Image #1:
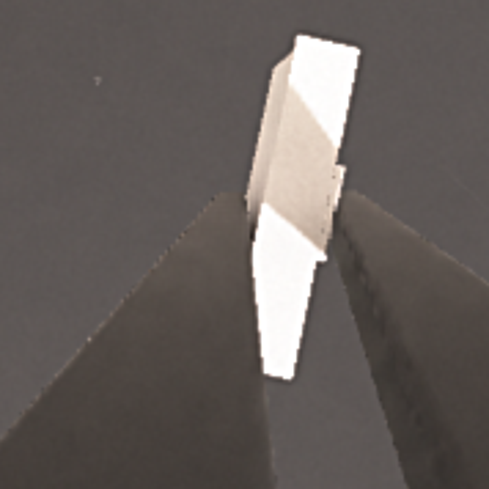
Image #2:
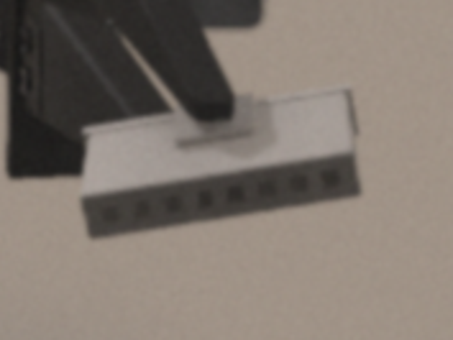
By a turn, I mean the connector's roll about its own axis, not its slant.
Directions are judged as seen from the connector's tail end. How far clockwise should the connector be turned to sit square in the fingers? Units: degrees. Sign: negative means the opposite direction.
-13
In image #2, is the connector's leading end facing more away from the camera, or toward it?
Toward
